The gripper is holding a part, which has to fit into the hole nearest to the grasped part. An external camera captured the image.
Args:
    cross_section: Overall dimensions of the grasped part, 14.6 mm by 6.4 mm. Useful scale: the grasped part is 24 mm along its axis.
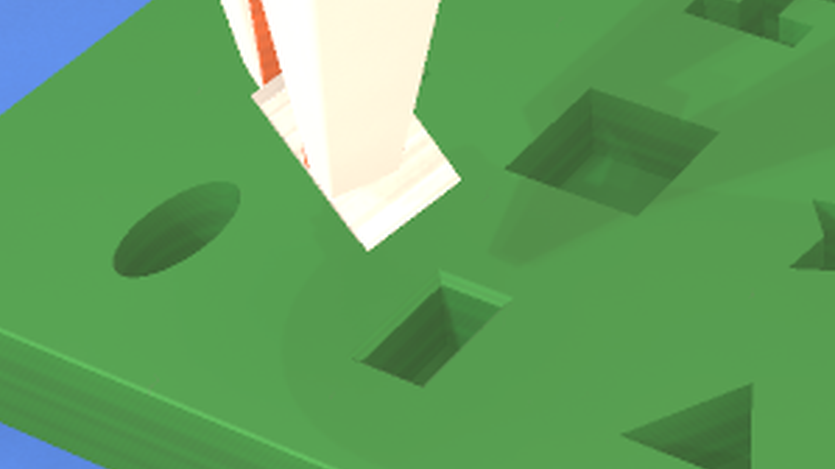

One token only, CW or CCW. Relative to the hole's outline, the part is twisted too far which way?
CW
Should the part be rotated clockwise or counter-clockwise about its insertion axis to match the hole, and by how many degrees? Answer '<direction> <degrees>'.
counter-clockwise 32
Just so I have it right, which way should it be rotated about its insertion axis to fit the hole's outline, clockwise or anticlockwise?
Anticlockwise
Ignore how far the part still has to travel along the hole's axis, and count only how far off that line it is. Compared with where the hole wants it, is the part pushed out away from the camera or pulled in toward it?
Pulled in
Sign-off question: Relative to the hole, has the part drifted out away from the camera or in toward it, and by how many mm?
In toward the camera, 1.5 mm
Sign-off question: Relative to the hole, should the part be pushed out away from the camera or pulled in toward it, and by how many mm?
Out away from the camera, 1.5 mm
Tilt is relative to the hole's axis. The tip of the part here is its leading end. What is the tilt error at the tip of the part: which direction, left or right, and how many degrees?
Right, 28°
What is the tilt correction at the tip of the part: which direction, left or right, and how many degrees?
Left, 28°
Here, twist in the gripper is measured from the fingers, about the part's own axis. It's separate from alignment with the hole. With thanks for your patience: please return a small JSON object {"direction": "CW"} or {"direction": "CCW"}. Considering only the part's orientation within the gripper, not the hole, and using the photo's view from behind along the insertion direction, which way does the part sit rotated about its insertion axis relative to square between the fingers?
{"direction": "CCW"}
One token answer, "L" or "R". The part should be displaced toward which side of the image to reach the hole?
R
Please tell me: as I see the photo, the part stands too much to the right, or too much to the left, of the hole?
Too much to the left
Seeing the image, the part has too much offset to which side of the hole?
The left
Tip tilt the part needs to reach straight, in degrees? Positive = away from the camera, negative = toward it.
+14°
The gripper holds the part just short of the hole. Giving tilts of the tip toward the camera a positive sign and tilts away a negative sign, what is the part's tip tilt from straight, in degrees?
+14°
